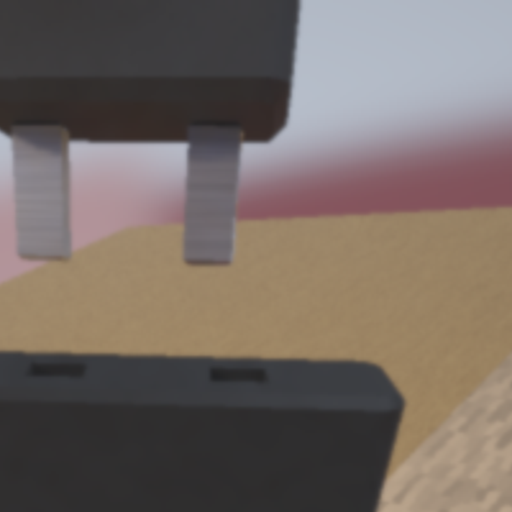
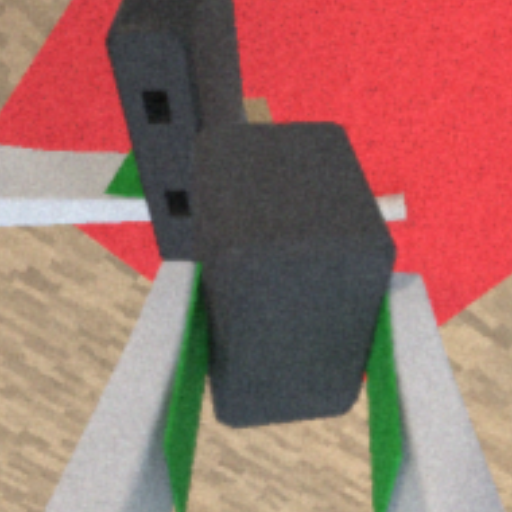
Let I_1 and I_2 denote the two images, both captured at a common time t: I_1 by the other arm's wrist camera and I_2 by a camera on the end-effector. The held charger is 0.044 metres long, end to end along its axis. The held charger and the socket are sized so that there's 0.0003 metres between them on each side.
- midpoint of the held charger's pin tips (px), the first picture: x=125, y=263
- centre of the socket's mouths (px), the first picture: x=147, y=372
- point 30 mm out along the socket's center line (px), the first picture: x=151, y=42
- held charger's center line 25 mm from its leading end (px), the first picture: x=128, y=19
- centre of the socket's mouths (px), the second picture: x=168, y=158
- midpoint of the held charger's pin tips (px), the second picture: x=249, y=167
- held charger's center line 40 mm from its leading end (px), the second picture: x=293, y=329
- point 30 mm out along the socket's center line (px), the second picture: x=141, y=264
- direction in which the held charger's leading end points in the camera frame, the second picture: [-0.20, -0.76, 0.62]
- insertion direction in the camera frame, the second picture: [0.03, -0.77, 0.63]
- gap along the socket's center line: 9 mm
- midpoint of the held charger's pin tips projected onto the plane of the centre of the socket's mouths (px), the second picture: x=253, y=140
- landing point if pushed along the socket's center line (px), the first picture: x=125, y=330
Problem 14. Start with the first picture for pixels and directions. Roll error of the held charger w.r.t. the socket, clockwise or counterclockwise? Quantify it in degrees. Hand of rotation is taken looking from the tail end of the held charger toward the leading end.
clockwise, 8 degrees
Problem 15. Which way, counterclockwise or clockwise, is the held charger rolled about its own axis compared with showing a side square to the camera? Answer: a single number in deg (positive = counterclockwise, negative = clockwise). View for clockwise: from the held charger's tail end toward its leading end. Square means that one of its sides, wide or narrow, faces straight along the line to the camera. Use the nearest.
-11
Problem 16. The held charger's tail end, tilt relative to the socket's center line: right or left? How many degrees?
right, 1 degree
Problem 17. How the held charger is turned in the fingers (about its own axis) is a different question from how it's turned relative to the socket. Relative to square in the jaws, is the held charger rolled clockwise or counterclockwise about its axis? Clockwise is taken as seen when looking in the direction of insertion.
clockwise
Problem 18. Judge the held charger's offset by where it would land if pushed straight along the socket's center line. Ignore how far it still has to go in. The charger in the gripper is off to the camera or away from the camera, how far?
Away from the camera, 17 mm.
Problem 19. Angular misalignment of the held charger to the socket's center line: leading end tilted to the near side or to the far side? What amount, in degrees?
near side, 13 degrees
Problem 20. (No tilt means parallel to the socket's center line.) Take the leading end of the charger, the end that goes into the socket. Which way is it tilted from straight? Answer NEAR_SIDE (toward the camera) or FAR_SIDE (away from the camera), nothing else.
NEAR_SIDE
